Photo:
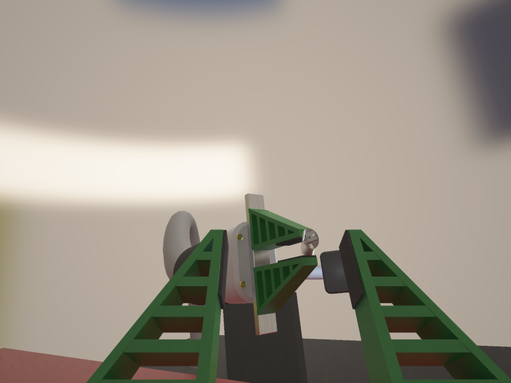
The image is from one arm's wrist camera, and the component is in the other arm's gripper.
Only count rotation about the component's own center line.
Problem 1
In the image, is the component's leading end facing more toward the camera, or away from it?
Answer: toward
